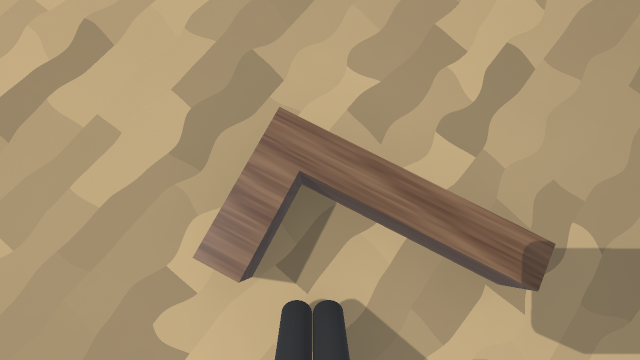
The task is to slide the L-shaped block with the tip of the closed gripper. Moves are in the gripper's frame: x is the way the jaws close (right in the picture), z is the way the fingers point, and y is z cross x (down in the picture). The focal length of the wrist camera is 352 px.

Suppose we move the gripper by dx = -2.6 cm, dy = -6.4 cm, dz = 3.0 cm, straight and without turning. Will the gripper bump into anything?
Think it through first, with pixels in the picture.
Path of the gripper's tip: (312, 323) to (248, 139)
Height above the table: 1.0 cm to 1.0 cm
After 2.4 cm, a finger hits the L-shaped block at (262, 247).
Answer: Yes.
